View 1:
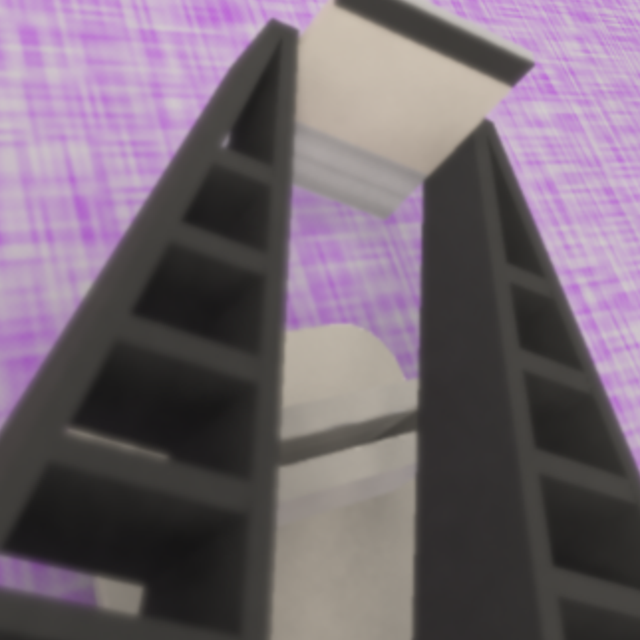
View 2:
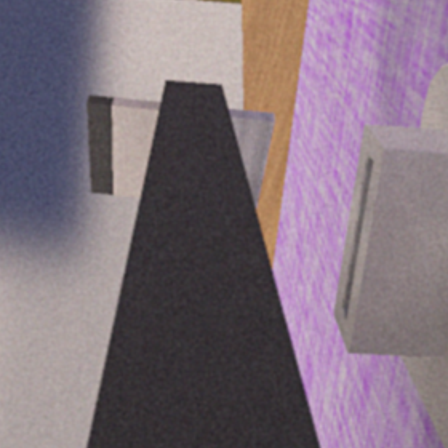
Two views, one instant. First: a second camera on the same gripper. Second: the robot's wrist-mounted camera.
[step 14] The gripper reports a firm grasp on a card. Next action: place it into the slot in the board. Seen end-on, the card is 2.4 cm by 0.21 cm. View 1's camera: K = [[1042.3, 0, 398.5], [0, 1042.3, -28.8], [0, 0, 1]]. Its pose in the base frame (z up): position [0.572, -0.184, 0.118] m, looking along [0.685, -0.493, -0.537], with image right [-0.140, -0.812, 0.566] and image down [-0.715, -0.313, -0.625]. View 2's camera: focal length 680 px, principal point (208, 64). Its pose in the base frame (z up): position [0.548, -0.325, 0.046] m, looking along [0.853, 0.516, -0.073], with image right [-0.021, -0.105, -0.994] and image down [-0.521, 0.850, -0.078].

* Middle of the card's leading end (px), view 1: (303, 183)
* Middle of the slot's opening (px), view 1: (349, 436)
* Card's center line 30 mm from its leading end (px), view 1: (438, 27)
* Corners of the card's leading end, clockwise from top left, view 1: (217, 143), (384, 208), (384, 221), (216, 156)
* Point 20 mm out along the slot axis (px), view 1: (451, 363)
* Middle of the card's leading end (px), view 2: (265, 163)
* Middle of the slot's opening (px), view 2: (356, 238)
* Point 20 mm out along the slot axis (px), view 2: (216, 230)
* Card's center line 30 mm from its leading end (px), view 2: (100, 147)
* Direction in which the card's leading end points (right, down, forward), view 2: [1.00, 0.10, 0.01]
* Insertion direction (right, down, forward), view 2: [0.99, 0.08, 0.07]
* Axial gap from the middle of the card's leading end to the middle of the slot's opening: 9.2 mm
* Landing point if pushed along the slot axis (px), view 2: (314, 167)
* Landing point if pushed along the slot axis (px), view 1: (266, 219)
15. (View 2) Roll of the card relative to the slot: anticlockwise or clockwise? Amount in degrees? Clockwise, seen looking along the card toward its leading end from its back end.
Clockwise, 26°
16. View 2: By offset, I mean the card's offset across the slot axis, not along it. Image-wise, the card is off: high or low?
High
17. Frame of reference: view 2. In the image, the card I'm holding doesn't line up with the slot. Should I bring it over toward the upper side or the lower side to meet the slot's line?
lower
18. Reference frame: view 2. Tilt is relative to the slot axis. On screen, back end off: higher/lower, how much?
Higher, 2°
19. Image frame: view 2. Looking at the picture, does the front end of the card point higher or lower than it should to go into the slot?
lower
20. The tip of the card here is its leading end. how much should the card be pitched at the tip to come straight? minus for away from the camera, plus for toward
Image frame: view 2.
-3°
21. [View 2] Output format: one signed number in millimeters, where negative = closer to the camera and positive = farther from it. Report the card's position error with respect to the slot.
26.2
